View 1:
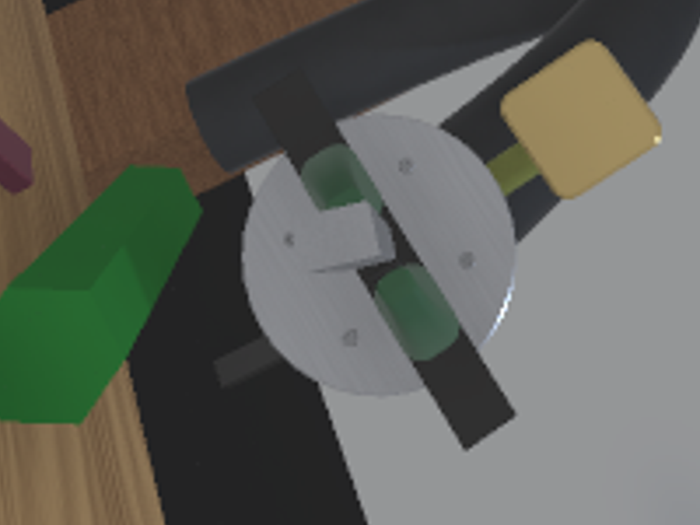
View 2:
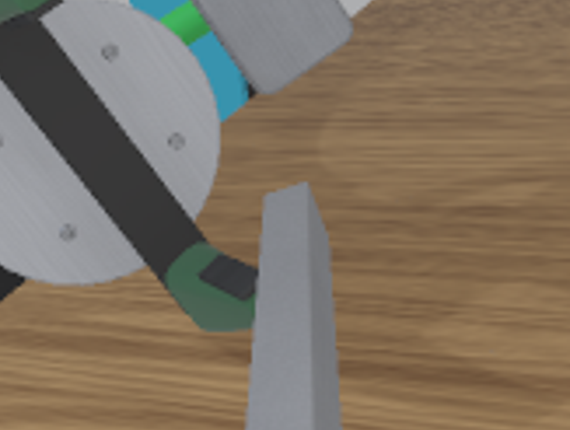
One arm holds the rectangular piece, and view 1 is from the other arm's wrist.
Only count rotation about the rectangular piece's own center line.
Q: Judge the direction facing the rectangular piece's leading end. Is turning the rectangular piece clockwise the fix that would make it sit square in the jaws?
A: No

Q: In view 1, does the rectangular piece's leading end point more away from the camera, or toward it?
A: Toward
